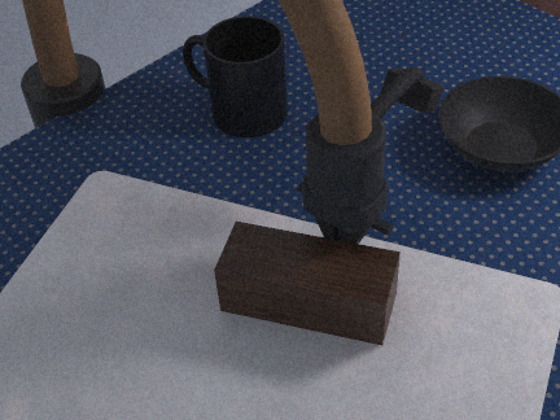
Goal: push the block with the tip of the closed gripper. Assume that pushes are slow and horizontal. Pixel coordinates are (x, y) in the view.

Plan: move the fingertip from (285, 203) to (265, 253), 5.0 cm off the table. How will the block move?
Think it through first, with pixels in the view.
In the view, it goes mostly down.
The center of mass is at (308, 282). Projected to the push's height, it's at (307, 265).
The push's line passes left of the center of mass.
Pushing down, left of the center of mass, turns it counterclockwise.
Answer: It slides, and turns counterclockwise by about 25° (seen from above).
